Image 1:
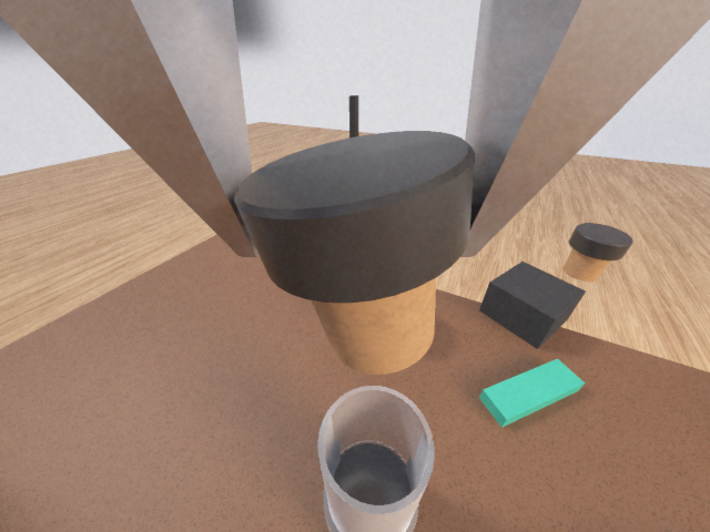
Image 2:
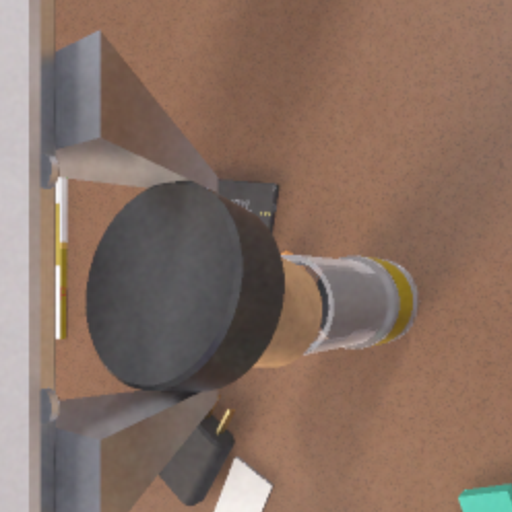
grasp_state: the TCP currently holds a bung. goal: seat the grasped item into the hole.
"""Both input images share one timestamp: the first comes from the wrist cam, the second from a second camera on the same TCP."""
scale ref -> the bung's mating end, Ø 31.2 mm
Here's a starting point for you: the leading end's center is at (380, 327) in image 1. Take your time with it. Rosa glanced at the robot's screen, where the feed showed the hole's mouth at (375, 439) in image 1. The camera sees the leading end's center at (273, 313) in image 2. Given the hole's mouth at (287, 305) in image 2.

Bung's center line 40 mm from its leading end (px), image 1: (355, 193)
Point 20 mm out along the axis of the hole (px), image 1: (378, 406)
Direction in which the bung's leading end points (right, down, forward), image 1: [0.18, 0.80, 0.58]
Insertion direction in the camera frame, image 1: [0.00, 0.80, 0.59]
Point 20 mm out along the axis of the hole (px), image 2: (253, 307)
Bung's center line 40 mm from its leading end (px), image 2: (174, 287)
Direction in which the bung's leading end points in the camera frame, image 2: [0.58, 0.18, 0.80]
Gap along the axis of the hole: 33 mm
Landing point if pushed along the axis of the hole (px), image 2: (328, 309)
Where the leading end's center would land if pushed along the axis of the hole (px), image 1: (375, 390)

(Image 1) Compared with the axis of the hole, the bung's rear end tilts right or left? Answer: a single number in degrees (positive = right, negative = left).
-10.1

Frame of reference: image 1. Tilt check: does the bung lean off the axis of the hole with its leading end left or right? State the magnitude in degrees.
Right, 10.1°

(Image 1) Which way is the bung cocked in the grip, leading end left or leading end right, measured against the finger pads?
Right

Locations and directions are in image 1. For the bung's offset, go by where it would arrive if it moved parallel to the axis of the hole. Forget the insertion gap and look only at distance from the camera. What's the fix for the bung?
Move it toward the camera.

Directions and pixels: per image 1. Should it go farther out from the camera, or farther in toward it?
Farther in toward the camera, 16 mm.
